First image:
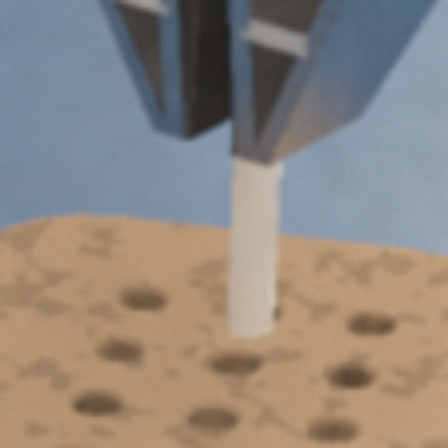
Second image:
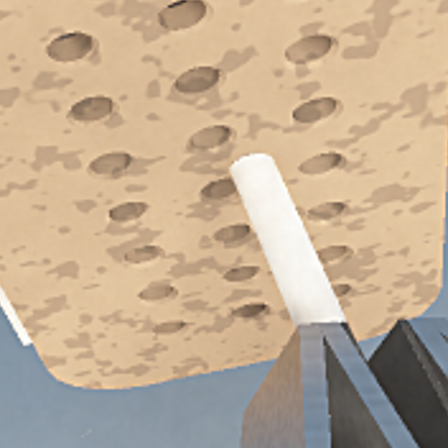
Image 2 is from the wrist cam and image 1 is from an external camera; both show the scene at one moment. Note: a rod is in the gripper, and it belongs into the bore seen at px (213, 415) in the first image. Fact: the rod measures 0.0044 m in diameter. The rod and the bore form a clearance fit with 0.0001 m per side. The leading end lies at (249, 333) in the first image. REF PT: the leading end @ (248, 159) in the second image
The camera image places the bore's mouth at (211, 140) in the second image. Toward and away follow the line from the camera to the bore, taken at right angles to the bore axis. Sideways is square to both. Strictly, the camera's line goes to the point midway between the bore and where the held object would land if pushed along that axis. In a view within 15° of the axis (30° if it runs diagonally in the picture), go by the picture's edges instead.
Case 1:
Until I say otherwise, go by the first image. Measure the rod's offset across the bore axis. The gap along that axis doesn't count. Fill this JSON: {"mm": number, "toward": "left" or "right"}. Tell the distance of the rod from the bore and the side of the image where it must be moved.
{"mm": 3.1, "toward": "left"}

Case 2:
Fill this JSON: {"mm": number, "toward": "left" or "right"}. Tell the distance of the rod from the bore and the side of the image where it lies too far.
{"mm": 3.1, "toward": "right"}

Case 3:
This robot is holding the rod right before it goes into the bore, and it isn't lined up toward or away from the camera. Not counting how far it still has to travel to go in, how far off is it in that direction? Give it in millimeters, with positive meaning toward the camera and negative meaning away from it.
-4.5 mm

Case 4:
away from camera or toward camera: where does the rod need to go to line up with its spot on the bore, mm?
toward camera, 4.5 mm
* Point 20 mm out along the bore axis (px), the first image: (221, 223)
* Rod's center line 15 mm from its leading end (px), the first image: (255, 191)
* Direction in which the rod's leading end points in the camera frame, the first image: [-0.05, 0.90, 0.43]
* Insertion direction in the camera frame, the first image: [-0.05, 0.91, 0.41]
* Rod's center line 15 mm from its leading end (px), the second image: (307, 293)
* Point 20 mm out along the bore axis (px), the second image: (279, 306)
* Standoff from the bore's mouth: 6.4 mm
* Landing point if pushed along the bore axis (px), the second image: (227, 110)
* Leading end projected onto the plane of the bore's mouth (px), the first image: (247, 394)

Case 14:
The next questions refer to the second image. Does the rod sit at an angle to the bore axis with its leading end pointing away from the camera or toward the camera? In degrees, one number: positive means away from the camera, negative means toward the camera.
-1.2

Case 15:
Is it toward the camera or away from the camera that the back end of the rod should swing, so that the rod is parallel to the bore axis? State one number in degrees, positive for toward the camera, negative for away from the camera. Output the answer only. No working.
+1.2
